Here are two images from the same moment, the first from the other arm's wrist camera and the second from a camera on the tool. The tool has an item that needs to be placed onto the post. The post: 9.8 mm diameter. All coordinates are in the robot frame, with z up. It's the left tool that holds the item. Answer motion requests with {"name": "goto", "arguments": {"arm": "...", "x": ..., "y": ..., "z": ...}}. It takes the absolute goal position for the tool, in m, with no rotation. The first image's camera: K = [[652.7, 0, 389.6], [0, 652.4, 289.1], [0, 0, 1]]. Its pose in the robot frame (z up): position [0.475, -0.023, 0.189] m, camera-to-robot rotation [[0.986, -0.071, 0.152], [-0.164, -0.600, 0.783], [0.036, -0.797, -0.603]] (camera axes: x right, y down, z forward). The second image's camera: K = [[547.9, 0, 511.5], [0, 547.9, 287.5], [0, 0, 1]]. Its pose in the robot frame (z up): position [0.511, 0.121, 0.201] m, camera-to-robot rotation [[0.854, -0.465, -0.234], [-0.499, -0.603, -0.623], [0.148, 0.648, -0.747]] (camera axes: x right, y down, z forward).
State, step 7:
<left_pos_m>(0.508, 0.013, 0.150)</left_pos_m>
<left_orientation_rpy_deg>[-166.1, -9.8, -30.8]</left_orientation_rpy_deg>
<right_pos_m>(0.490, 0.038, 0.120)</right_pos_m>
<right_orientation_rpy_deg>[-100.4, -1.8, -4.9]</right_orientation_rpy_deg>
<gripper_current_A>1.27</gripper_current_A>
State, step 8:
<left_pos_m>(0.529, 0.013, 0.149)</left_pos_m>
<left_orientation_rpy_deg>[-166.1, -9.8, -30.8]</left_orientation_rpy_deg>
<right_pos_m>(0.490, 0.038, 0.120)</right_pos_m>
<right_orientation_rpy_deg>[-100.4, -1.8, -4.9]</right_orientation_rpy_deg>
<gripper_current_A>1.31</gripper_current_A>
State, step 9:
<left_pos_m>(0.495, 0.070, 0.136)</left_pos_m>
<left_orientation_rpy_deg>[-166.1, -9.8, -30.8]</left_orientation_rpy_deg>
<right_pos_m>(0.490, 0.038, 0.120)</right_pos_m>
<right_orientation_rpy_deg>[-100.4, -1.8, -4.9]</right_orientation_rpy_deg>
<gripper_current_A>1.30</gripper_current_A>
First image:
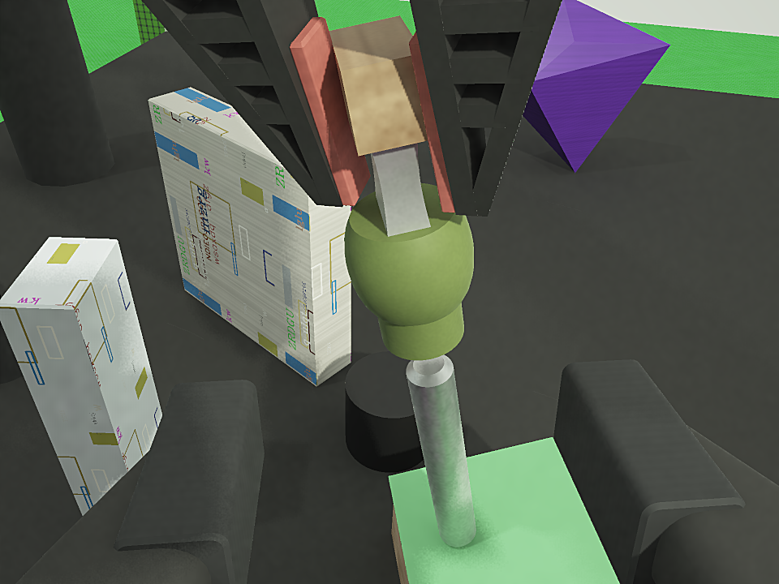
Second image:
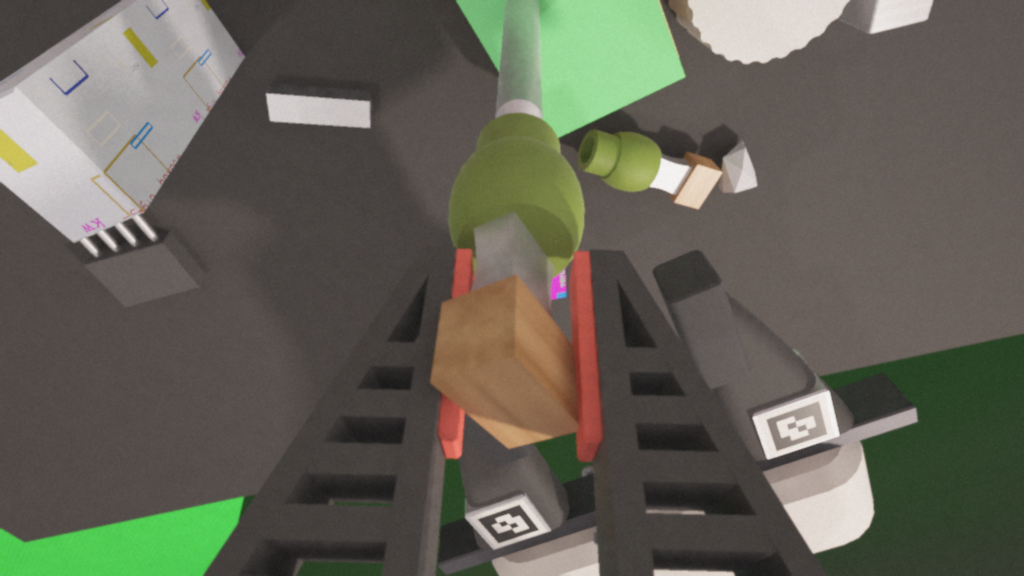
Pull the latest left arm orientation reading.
[-166.1, -9.8, -30.8]
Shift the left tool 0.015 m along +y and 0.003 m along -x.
{"name": "goto", "arguments": {"arm": "left", "x": 0.492, "y": 0.085, "z": 0.136}}
